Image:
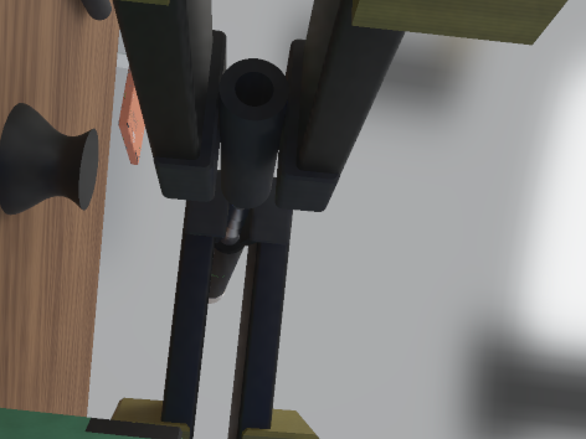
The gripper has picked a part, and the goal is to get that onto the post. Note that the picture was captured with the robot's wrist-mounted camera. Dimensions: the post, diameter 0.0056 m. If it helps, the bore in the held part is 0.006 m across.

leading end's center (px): (246, 185)
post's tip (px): (240, 200)
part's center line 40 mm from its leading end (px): (253, 94)
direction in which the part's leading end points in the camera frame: [-0.08, 0.29, 0.95]
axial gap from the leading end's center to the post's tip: 10.1 mm
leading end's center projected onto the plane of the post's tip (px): (240, 201)
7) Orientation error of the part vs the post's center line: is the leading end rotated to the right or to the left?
right
